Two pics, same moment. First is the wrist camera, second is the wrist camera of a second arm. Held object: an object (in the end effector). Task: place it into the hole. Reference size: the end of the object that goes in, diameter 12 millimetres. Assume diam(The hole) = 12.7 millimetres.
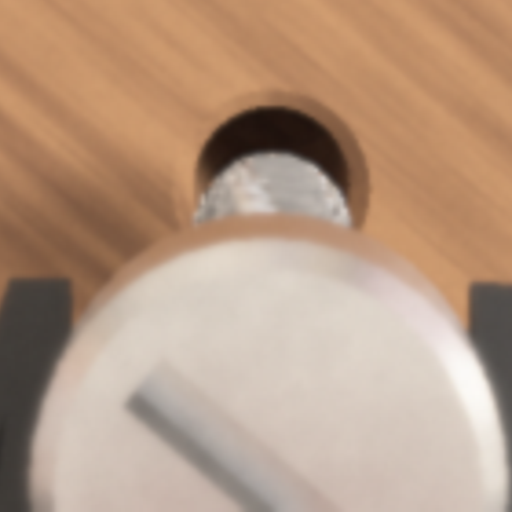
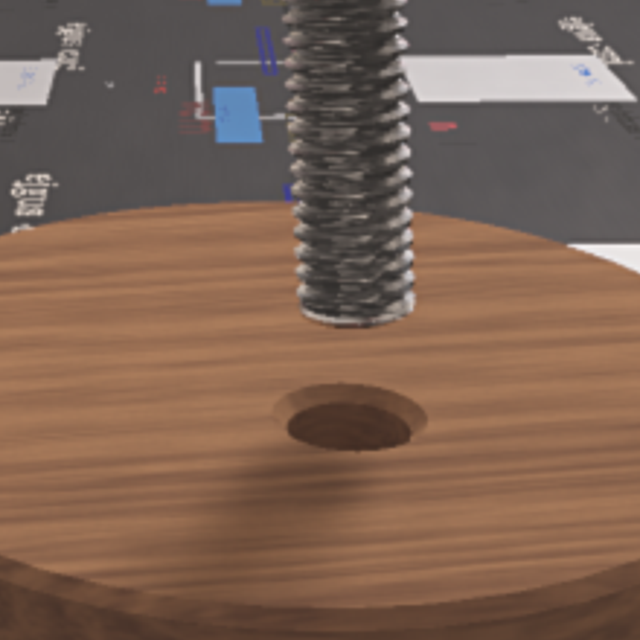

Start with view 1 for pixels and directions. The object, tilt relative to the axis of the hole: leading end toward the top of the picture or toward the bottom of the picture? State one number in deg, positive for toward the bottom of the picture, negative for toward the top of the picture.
5
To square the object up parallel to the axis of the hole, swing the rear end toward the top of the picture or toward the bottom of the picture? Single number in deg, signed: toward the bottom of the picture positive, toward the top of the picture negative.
5
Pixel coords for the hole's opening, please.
x=271, y=189
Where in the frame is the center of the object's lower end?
x=271, y=230
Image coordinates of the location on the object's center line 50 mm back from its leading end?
x=270, y=376
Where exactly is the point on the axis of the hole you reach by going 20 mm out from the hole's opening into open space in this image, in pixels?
x=271, y=253
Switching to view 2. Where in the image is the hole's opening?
x=349, y=415
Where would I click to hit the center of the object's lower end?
x=356, y=310
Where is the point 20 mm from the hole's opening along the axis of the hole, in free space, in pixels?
x=355, y=234
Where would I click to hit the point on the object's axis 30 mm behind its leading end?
x=344, y=15
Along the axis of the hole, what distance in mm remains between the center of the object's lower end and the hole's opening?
11.9 mm
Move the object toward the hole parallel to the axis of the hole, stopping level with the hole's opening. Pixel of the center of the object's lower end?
x=352, y=416
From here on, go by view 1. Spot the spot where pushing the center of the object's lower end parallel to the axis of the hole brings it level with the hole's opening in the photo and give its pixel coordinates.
x=272, y=193
